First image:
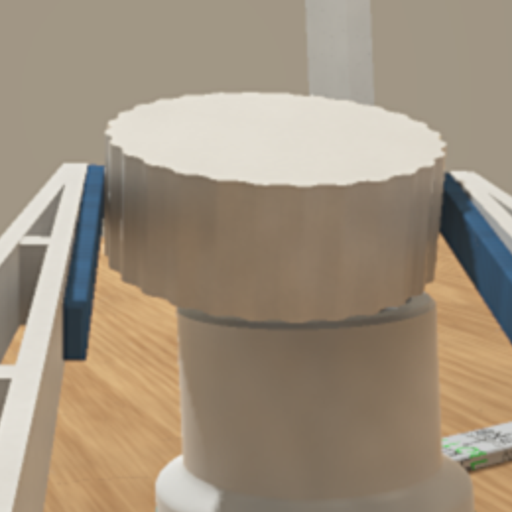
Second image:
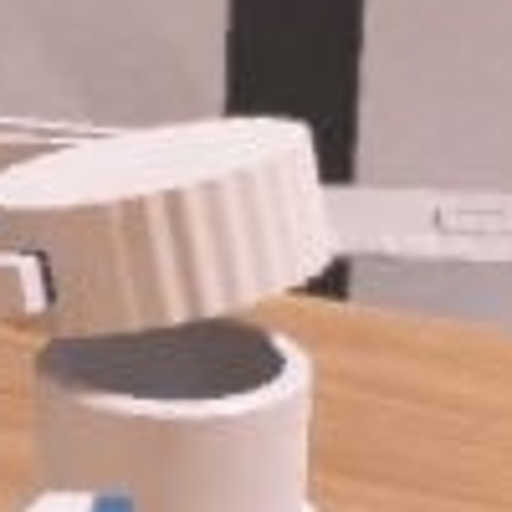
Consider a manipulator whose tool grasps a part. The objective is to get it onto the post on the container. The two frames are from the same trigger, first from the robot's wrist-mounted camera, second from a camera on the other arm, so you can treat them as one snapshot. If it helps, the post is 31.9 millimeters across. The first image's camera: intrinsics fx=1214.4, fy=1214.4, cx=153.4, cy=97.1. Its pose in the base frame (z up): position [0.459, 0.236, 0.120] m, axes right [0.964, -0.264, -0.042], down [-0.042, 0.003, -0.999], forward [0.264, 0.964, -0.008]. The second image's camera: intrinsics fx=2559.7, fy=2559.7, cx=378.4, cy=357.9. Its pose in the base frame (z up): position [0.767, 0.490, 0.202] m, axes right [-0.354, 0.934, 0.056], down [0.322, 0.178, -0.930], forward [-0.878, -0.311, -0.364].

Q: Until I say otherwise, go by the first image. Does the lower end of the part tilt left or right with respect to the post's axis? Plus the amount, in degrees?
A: left, 5 degrees
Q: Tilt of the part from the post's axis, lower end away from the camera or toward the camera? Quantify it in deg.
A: away, 13 degrees
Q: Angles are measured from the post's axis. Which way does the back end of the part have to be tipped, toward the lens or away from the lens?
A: Away from the lens
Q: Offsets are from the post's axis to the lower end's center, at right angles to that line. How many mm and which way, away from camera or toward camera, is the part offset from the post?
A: 5.7 mm toward the camera.
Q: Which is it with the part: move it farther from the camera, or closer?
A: Move it farther from the camera, 5.7 mm.
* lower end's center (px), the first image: (268, 253)
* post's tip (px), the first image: (304, 298)
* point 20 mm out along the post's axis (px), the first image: (297, 137)
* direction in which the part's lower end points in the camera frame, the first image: [-0.02, 0.97, 0.24]
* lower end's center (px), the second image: (166, 284)
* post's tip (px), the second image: (173, 358)
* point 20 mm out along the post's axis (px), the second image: (178, 193)
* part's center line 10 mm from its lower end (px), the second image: (149, 202)
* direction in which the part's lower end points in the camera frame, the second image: [0.17, 0.95, 0.27]
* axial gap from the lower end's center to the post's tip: 6.5 mm
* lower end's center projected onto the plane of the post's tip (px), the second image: (165, 336)
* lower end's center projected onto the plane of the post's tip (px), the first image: (270, 307)
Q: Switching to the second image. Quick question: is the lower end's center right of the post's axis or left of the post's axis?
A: left
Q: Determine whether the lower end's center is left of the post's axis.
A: yes
